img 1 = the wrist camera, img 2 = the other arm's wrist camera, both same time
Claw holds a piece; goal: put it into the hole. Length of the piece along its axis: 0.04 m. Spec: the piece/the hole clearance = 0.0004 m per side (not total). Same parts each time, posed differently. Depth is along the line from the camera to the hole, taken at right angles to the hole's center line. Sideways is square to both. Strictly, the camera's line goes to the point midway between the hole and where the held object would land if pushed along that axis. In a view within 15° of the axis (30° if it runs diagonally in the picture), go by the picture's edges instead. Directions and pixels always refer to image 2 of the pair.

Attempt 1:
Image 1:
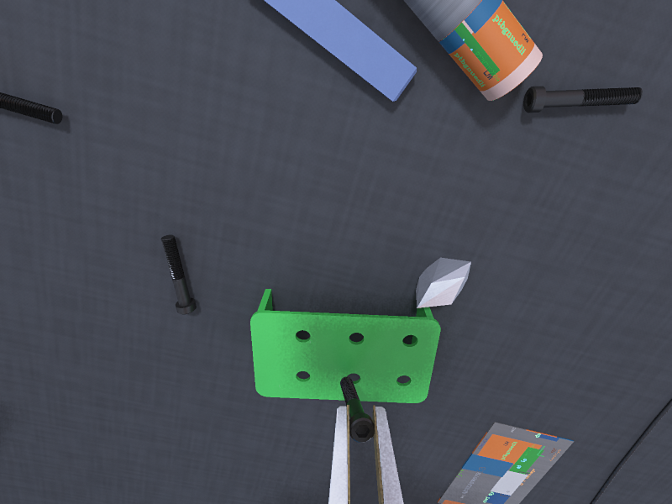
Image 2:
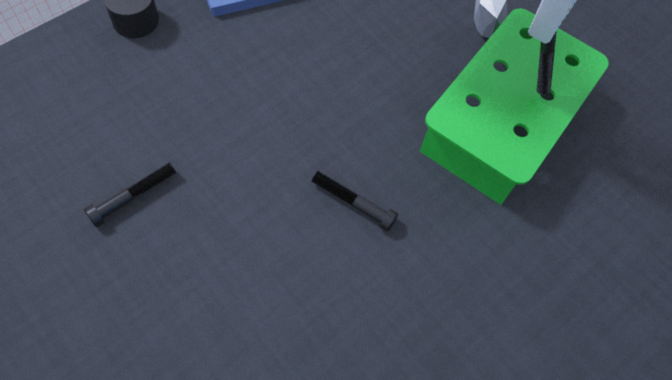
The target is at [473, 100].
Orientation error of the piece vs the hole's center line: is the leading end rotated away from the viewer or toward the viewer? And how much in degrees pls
Toward, 10°

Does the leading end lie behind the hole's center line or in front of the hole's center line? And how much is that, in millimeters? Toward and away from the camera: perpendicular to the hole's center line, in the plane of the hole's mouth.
Behind, 17.7 mm

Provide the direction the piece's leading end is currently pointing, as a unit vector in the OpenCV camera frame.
[0.16, 0.70, 0.70]

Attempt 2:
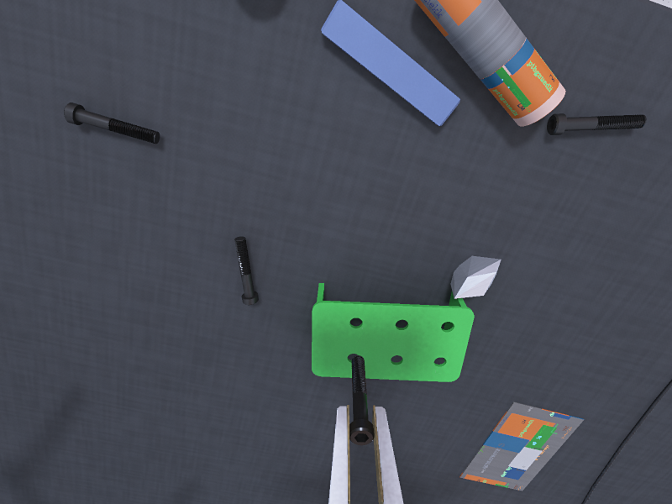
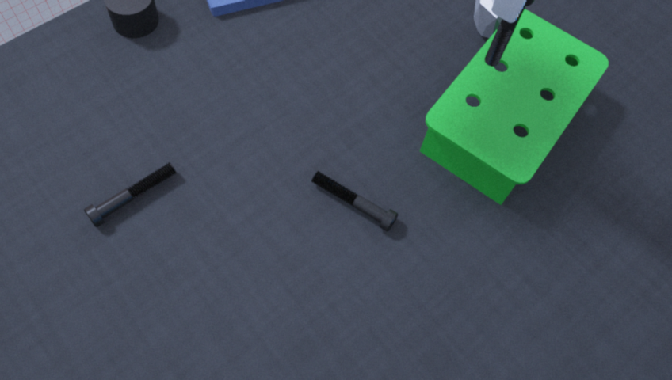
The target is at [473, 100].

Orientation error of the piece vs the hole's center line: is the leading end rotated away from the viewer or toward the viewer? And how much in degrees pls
0°

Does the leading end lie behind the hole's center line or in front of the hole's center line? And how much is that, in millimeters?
0.0 mm

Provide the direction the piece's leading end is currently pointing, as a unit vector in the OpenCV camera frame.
[-0.07, 0.44, 0.90]

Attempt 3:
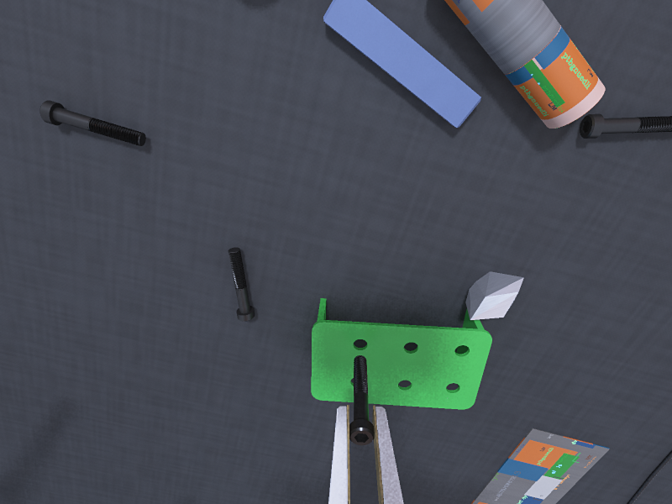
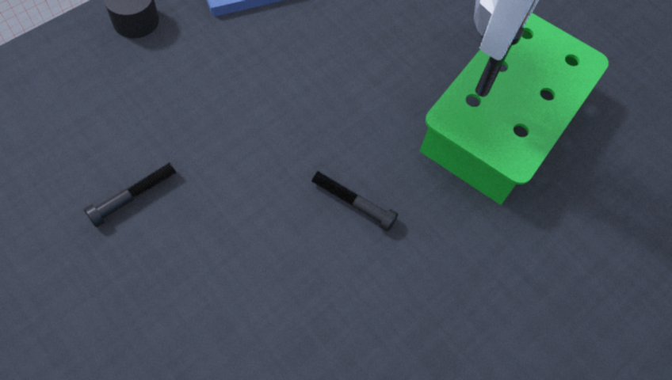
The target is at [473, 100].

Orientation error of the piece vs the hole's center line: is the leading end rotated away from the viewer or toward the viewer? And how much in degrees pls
0°

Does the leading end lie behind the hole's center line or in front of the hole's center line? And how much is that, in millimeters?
In front, 0.4 mm

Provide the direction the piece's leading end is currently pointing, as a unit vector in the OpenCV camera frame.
[-0.07, 0.44, 0.90]

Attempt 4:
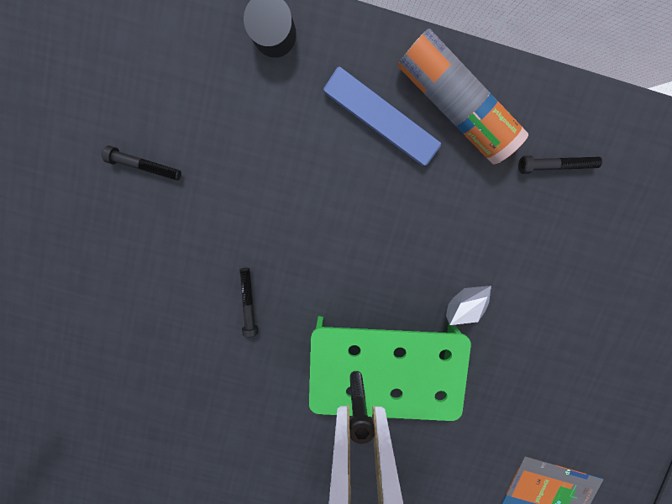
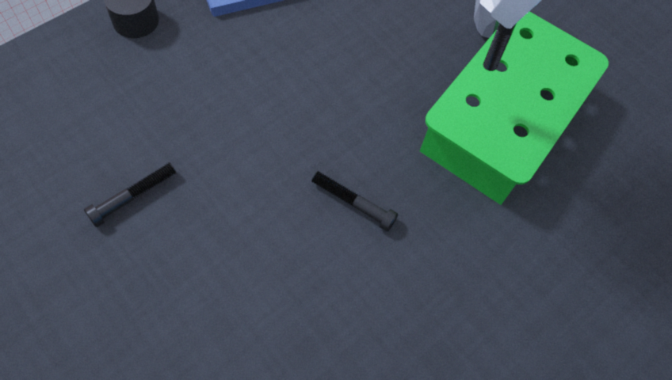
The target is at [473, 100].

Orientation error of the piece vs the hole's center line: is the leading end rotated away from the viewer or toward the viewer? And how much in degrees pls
Toward, 1°

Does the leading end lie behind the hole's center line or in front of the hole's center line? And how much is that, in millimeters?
0.0 mm

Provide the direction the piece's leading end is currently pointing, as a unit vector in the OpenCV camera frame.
[-0.06, 0.47, 0.88]
